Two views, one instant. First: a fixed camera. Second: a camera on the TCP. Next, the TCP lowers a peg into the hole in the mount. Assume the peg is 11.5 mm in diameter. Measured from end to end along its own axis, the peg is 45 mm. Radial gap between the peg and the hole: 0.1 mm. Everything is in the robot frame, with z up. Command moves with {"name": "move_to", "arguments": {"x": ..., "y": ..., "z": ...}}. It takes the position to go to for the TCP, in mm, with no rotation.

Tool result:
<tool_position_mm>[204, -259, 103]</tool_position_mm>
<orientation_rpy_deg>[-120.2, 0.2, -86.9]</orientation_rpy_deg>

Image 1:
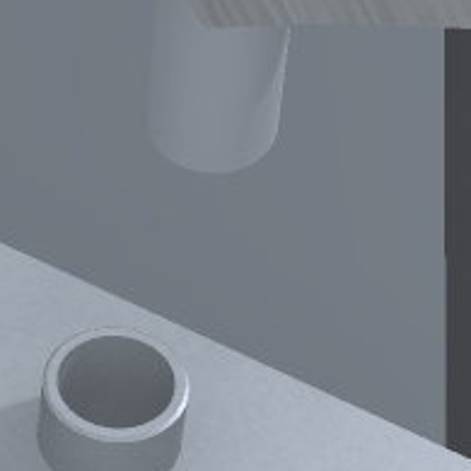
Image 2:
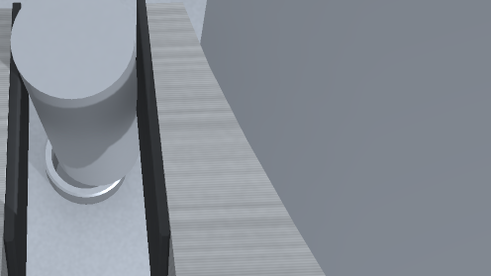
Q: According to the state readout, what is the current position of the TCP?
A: [204, -259, 103]

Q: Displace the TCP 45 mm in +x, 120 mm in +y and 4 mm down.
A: {"name": "move_to", "arguments": {"x": 249, "y": -139, "z": 99}}
